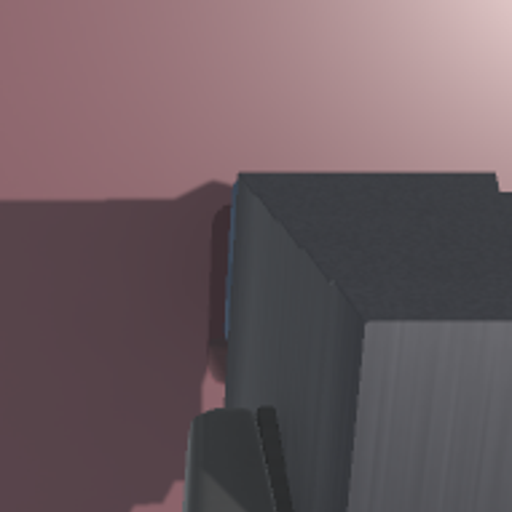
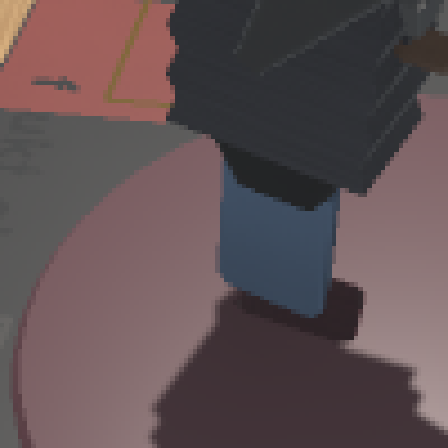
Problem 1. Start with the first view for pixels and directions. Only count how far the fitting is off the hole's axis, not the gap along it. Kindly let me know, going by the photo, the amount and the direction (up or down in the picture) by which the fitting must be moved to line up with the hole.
Down, 5.4 mm

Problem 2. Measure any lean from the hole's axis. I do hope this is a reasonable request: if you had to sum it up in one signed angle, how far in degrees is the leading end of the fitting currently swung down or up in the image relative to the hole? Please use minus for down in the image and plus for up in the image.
+5°

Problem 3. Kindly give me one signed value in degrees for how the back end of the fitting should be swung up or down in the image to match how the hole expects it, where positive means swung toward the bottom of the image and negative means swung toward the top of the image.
-5°

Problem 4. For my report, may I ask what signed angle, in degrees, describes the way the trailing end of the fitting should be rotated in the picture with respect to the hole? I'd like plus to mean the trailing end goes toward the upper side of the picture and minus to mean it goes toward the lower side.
+5°

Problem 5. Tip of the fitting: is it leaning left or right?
Left.

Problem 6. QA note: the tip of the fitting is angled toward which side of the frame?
Left

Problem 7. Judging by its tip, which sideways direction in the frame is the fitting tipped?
Left
